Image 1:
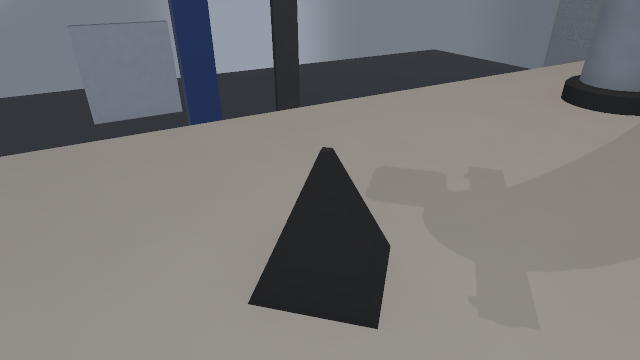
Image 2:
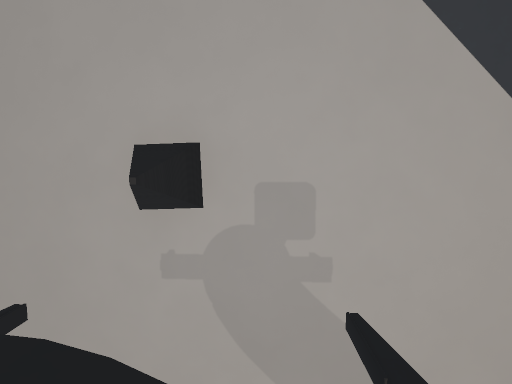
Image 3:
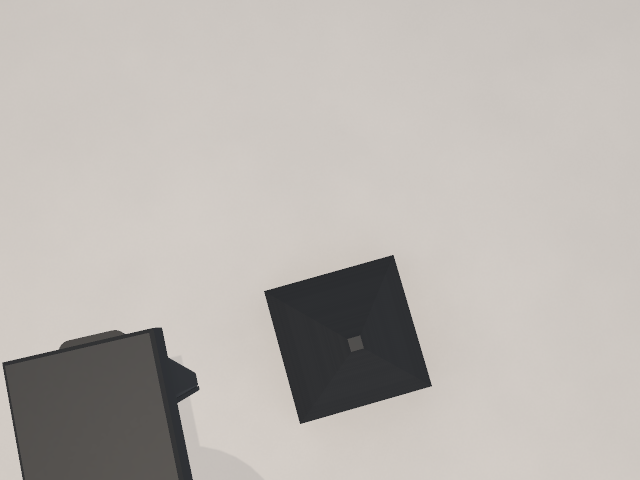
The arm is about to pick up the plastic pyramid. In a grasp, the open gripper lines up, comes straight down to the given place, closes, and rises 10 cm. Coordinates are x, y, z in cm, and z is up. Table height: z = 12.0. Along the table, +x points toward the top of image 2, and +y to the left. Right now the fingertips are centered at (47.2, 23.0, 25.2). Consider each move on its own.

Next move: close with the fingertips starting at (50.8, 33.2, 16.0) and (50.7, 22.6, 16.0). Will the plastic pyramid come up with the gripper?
Yes.

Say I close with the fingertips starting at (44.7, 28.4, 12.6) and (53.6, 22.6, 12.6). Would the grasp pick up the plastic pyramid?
No

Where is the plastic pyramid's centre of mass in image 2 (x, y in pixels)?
(161, 177)

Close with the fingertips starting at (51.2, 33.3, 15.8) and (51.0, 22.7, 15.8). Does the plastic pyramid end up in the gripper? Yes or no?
Yes

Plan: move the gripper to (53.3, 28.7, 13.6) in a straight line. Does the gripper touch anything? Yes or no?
No

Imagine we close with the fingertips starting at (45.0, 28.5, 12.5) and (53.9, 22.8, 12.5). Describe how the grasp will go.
It slips out as the fingers close.

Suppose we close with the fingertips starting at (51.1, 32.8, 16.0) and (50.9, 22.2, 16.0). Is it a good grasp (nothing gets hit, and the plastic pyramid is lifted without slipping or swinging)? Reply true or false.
true

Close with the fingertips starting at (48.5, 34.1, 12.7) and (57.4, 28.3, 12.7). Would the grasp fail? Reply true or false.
true
